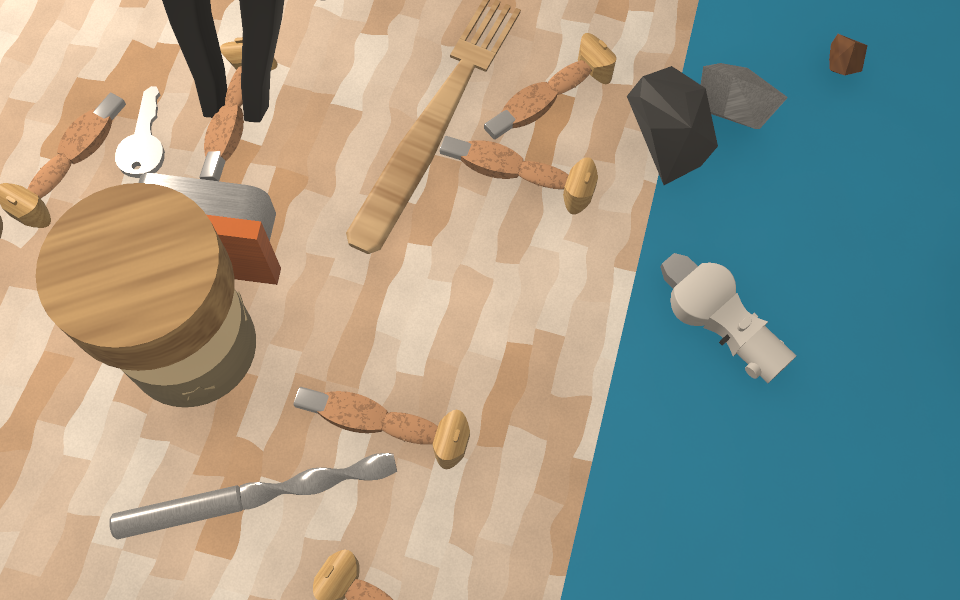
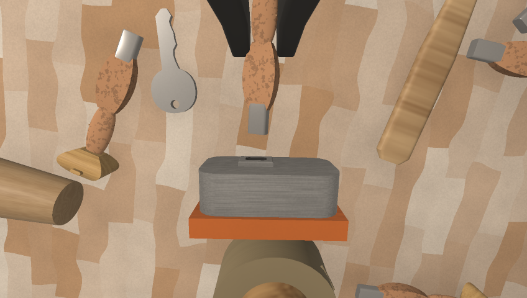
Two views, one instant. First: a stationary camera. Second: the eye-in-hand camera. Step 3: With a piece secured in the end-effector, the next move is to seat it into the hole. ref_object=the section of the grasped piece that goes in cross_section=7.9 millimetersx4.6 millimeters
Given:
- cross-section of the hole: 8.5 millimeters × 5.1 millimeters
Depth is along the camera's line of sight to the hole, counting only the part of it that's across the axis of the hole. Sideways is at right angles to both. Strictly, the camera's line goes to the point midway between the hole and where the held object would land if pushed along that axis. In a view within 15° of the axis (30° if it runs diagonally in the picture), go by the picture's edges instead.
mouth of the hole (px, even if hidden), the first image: (198, 192)
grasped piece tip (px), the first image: (209, 179)
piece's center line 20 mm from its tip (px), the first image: (222, 138)
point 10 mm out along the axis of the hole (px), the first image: (204, 171)
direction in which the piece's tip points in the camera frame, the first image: [-0.17, 0.91, -0.38]
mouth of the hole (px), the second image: (256, 158)
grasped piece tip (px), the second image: (257, 133)
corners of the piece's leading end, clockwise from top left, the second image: (246, 133), (251, 132), (268, 134), (264, 135)
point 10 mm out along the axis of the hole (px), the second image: (256, 134)
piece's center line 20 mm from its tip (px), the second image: (260, 84)
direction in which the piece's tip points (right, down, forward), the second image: [-0.06, 0.98, 0.19]
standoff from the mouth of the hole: 9.4 mm
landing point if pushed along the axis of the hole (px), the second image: (257, 155)
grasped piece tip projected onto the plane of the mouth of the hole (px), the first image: (203, 199)
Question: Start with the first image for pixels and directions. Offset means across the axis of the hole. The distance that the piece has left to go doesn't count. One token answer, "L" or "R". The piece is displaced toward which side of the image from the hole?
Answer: R
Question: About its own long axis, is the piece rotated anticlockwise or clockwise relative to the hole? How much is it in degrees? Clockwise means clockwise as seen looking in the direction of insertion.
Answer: 21 degrees clockwise
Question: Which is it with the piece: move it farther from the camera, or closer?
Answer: Move it closer to the camera, 5.1 mm.
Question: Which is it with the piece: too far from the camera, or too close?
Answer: Too far from the camera, 5.1 mm.
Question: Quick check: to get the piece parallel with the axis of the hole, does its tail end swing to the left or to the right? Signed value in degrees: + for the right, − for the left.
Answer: -2
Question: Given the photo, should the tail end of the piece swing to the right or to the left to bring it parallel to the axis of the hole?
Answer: left
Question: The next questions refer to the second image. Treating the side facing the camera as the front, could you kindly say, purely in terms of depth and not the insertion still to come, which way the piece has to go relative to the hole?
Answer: Toward the front
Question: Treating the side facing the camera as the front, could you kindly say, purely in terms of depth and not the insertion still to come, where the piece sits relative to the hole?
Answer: Behind it
